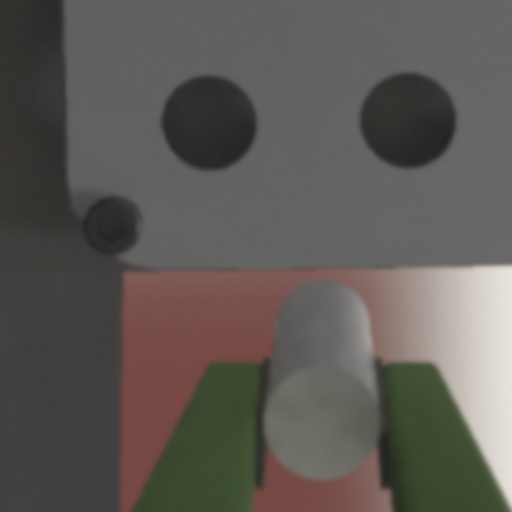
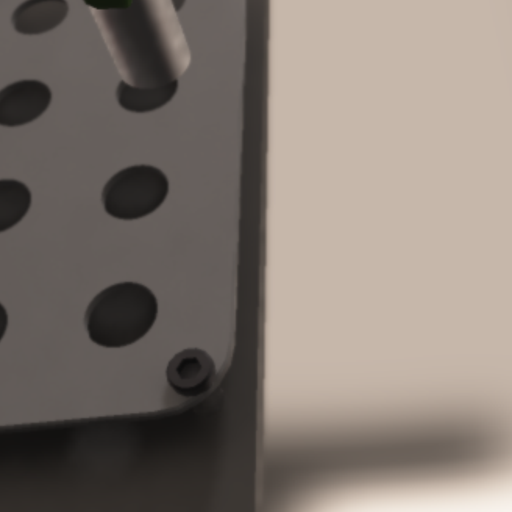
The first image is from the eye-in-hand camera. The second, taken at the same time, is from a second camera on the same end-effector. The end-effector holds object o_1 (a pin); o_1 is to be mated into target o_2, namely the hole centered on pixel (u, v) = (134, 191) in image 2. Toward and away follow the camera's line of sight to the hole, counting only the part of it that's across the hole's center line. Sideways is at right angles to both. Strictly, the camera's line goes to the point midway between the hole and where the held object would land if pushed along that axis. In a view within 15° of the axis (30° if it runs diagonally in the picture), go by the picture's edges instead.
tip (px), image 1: (322, 326)
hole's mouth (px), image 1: (408, 121)
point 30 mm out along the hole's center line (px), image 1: (422, 155)
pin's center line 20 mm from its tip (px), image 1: (322, 380)
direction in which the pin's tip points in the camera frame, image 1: [0.00, -0.08, 1.00]
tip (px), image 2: (154, 61)
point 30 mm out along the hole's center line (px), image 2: (65, 57)
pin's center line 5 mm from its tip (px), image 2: (142, 31)
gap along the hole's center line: 36.9 mm
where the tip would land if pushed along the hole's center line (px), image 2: (224, 233)
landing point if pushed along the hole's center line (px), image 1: (322, 253)
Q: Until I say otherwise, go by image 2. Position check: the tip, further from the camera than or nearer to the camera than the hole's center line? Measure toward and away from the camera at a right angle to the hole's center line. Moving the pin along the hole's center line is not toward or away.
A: nearer
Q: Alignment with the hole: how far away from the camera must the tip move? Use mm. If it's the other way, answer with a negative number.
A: 15.2
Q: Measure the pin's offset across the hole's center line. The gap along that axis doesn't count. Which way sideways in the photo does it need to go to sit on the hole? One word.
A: left
